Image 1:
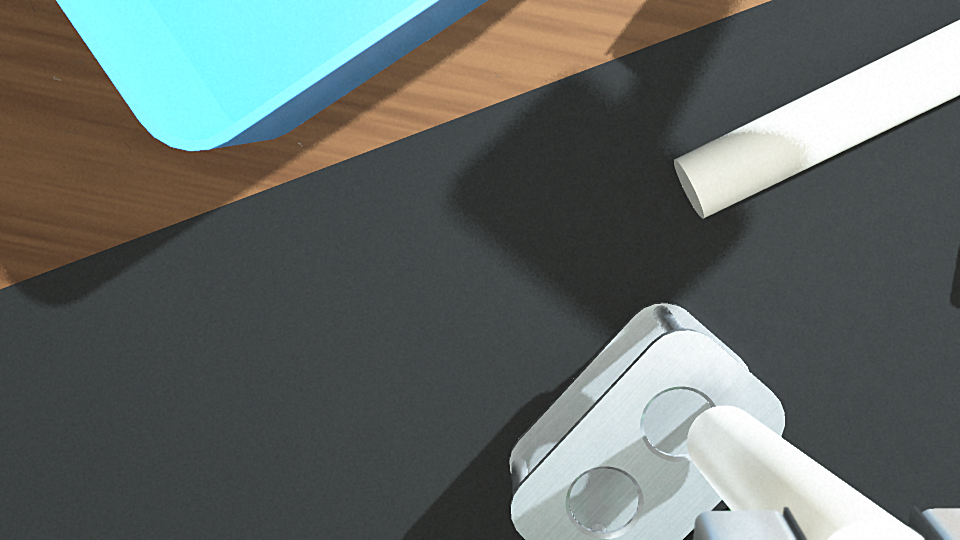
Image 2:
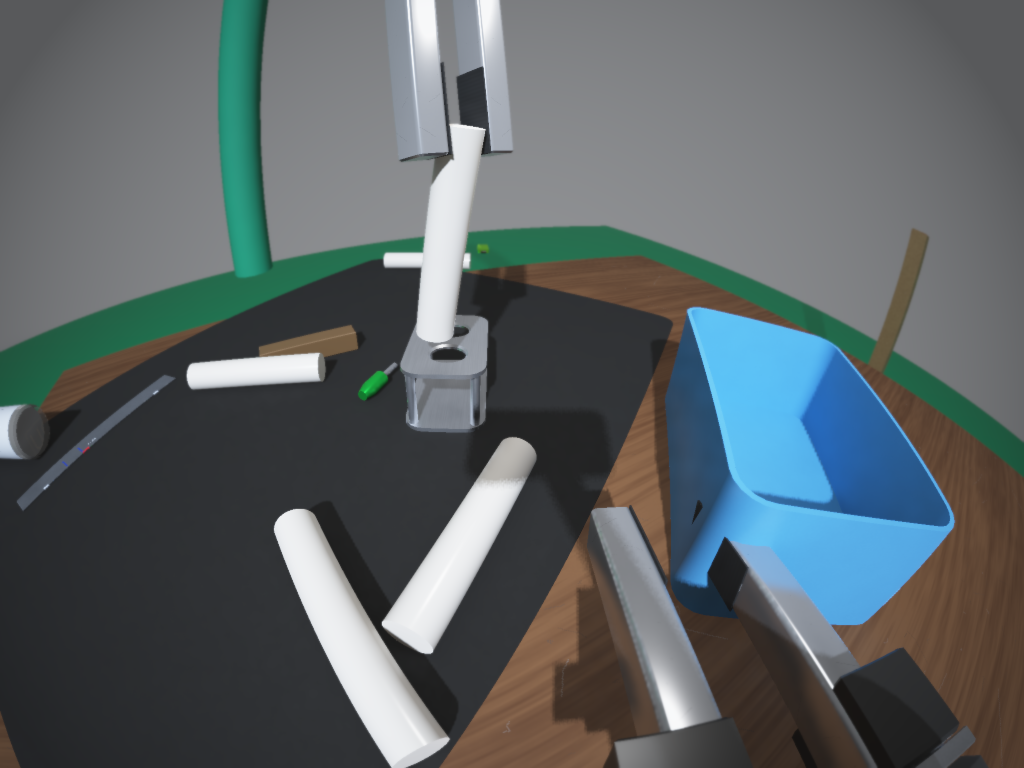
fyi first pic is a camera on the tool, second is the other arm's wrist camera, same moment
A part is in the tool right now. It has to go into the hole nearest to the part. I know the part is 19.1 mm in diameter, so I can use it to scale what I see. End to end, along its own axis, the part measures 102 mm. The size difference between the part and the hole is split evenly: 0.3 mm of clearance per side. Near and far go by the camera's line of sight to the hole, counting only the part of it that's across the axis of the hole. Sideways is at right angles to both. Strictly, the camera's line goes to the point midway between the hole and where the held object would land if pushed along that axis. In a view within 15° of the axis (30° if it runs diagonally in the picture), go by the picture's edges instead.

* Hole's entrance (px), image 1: x=680, y=424
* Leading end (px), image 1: x=724, y=442
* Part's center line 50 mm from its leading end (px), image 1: x=777, y=492
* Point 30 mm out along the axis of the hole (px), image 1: x=704, y=468
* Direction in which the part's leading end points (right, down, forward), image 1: [0.06, -0.02, 1.00]
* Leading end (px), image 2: x=434, y=332
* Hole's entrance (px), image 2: x=448, y=353
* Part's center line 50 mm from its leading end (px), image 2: x=445, y=239
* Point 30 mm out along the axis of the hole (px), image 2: x=446, y=300
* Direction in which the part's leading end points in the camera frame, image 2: [-0.18, 0.75, 0.63]
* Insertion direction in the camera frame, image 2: [-0.04, 0.83, 0.56]
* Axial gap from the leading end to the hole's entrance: 15 mm
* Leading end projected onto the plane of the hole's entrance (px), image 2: x=435, y=358
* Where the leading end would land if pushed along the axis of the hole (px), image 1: x=710, y=422
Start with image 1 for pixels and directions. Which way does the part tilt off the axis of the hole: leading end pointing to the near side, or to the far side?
Far side
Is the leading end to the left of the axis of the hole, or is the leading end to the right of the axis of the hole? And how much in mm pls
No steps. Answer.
Right, 7 mm
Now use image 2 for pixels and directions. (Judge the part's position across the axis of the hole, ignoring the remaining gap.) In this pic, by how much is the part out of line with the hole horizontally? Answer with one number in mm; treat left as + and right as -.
+7 mm
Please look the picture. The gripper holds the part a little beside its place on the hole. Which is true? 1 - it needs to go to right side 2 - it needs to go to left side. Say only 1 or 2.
1
